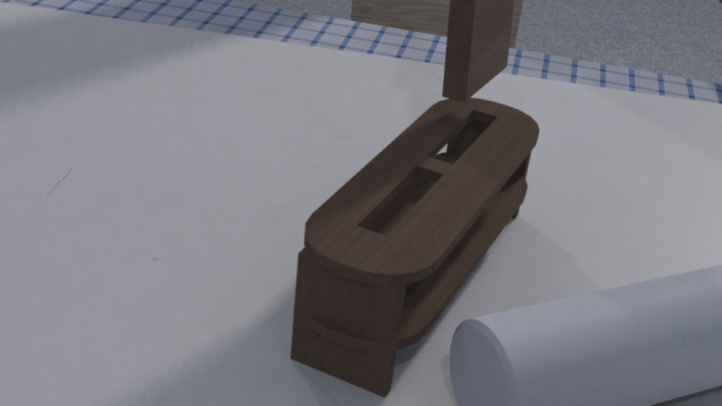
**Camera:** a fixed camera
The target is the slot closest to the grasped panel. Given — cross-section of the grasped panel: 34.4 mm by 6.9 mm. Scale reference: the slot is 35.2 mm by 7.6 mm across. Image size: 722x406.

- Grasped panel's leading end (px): (475, 81)
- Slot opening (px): (463, 135)
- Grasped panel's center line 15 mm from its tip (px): (481, 29)
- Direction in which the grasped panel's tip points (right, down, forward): [-0.04, 0.90, 0.44]
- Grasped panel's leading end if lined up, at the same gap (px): (470, 96)
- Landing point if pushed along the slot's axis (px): (469, 119)
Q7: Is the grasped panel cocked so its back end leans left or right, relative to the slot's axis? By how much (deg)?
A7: 4° left
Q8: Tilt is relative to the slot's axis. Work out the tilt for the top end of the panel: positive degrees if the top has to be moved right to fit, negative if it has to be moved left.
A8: +4°
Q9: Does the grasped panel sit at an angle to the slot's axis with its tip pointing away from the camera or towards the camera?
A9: Towards
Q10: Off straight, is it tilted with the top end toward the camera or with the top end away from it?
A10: Top away
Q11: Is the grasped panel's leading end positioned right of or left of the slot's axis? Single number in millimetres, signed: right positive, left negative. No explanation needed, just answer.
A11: 0.8
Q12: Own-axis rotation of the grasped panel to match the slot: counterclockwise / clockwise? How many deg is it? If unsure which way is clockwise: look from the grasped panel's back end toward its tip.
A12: 0°
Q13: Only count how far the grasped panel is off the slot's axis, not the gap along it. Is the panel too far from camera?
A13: Yes
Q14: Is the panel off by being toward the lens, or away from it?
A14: Away from the lens, 10.9 mm.
